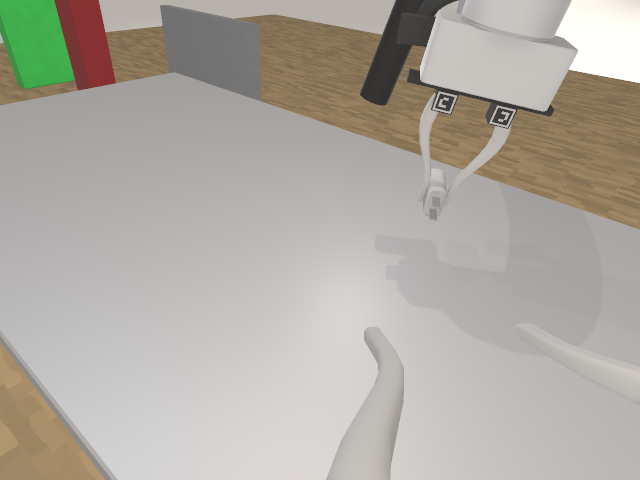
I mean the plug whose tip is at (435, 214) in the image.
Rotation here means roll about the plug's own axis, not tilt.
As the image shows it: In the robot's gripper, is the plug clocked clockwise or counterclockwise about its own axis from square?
counterclockwise
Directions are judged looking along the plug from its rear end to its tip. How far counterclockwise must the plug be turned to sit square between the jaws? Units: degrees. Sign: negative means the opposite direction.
7.3
